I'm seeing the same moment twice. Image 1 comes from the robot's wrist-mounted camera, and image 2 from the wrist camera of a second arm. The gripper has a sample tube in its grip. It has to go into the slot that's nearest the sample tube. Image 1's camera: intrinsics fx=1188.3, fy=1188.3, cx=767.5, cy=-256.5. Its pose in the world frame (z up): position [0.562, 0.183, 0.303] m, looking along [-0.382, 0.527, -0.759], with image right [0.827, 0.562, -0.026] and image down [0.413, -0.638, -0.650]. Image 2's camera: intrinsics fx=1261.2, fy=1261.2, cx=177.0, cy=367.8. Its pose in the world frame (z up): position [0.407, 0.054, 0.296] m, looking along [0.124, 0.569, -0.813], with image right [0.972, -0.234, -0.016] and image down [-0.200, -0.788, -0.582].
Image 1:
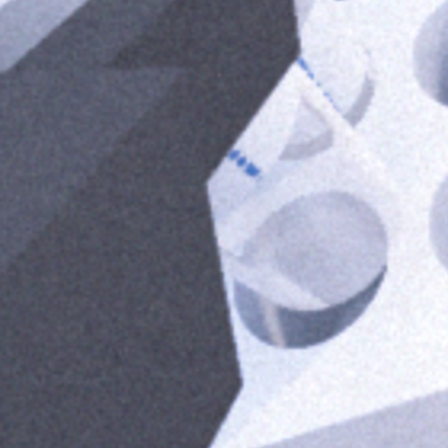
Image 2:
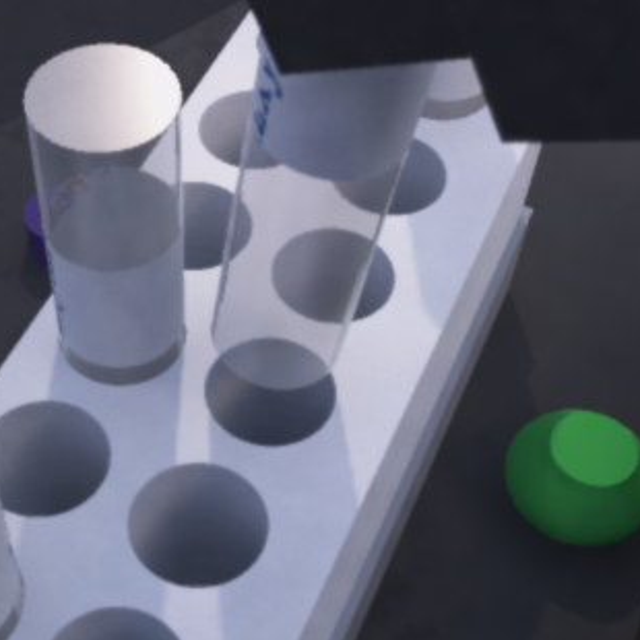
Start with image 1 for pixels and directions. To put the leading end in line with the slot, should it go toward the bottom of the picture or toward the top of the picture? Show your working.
Leading end at [324, 227], slot at [312, 266]
Gap along the axis ≈ 10.4 mm
Pushed straight in, it lands at [343, 248]
Its miss has a component of 18.8 px toward the top of the picture
Scale that way ≈ 6.12 px/mm
Offset = 18.8 / 6.12 = 3.1 mm
Answer: Down
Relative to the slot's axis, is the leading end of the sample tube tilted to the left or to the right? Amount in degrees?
Left, 3 deg
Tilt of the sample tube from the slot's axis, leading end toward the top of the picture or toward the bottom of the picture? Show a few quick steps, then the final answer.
Leading end at [324, 227]
50 mm back along its center line: [219, 136]
If it were straight, that would be at [212, 103]
The difference has a component of 34.3 px toward the bottom of the picture
At about 7.46 px/mm, that's 34.3 / 7.46 = 4.6 mm
Its tail end leans asin(4.6 / 50) = 5° that way, so its leading end points toward the top of the picture
Answer: Up
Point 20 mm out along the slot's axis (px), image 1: [272, 227]
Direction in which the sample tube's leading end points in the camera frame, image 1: [-0.02, 0.58, 0.82]
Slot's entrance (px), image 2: [270, 390]
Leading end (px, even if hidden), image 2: [276, 336]
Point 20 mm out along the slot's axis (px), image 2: [274, 329]
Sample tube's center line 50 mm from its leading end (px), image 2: [321, 159]
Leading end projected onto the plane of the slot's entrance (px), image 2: [273, 367]
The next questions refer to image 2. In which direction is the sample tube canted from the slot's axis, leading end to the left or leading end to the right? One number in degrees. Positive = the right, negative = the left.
-6
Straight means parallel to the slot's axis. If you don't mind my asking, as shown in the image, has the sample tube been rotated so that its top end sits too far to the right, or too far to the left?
Its top end sits 6° too far to the right.
